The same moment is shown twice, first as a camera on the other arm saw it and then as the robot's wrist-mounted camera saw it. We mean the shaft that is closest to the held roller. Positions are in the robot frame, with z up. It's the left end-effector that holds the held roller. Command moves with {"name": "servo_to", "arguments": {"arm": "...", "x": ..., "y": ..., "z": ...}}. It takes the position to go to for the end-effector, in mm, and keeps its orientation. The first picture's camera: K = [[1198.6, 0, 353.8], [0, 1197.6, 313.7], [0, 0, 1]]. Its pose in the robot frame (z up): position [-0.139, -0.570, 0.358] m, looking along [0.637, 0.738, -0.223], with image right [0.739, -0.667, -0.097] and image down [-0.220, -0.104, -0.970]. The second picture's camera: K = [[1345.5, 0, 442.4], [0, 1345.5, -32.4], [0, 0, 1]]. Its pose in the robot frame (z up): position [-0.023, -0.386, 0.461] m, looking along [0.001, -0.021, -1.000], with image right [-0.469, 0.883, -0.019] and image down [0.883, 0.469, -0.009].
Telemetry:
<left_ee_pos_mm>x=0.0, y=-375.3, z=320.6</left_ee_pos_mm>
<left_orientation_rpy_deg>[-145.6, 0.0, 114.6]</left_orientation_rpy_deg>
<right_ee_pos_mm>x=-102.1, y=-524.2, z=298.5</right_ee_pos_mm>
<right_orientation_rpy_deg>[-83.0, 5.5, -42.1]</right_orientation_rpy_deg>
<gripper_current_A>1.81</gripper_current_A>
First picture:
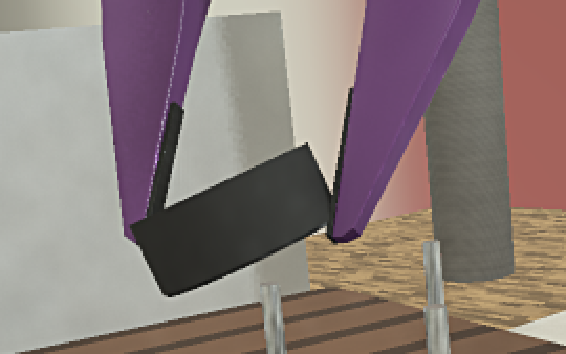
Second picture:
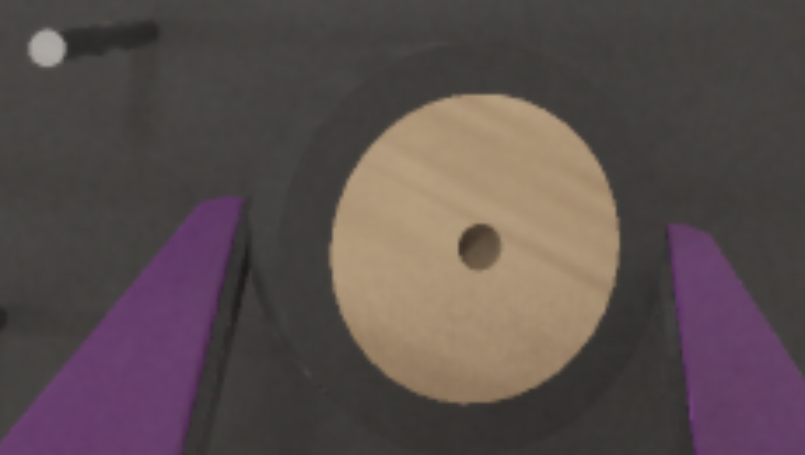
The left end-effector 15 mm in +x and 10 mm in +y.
{"name": "servo_to", "arguments": {"arm": "left", "x": 15.0, "y": -365.3, "z": 320.6}}
